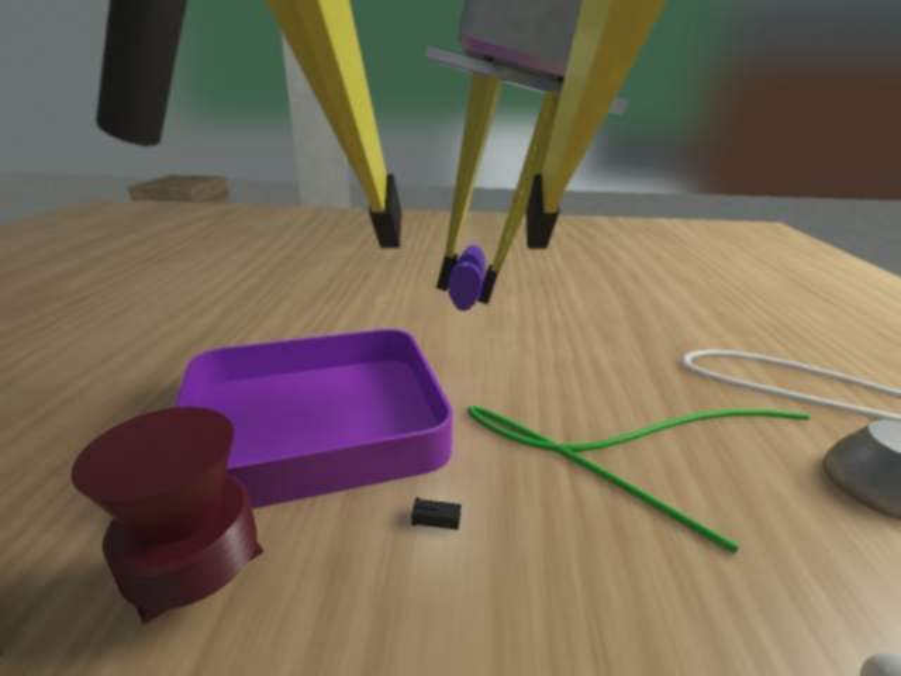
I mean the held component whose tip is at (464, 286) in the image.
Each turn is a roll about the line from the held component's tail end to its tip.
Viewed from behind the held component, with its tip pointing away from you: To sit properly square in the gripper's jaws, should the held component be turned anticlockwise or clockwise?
Anticlockwise
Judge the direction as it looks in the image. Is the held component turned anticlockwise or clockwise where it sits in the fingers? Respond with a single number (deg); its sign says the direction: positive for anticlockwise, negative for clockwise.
9
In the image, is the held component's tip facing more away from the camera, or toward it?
Toward
